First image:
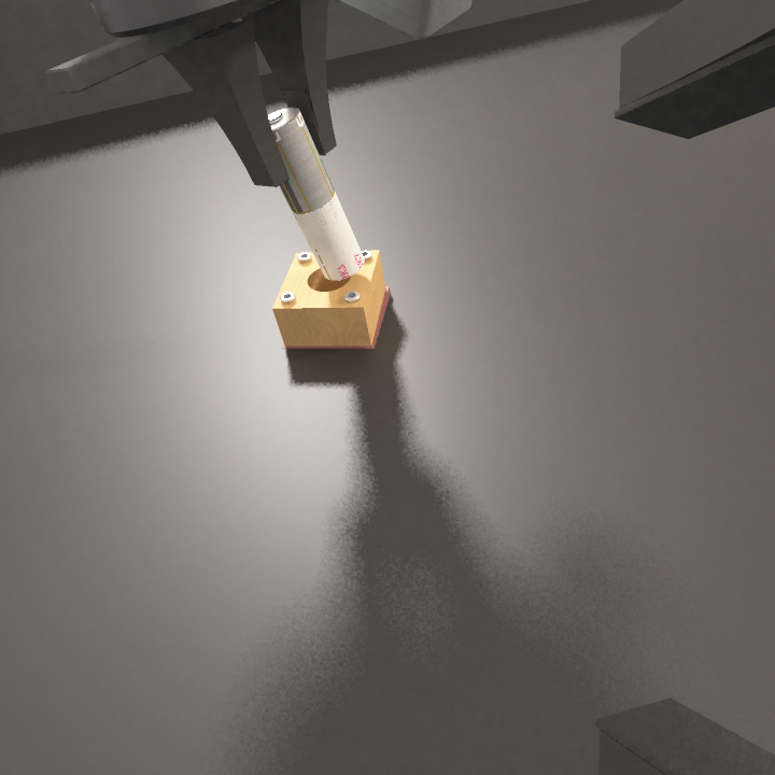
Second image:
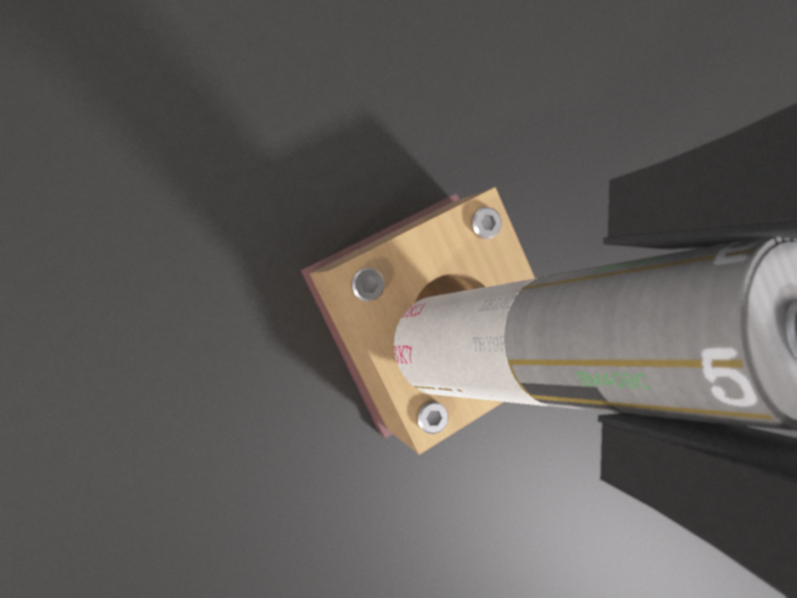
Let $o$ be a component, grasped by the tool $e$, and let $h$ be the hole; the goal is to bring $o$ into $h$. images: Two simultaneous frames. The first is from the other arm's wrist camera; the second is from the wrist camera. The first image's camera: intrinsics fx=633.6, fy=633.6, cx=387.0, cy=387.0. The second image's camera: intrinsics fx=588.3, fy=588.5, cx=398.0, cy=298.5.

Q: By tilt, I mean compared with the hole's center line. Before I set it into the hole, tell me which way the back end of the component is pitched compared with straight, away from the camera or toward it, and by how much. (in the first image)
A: Away from the camera by 2.5°
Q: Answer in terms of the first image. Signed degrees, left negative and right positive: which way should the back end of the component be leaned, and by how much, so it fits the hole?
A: +11.2°
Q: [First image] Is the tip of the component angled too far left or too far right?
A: Too far right
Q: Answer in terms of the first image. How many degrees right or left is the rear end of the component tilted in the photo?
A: 11.2° left.
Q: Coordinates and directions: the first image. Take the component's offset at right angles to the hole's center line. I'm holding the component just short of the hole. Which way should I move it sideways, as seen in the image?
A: Left.
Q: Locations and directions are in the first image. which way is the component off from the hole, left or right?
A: right
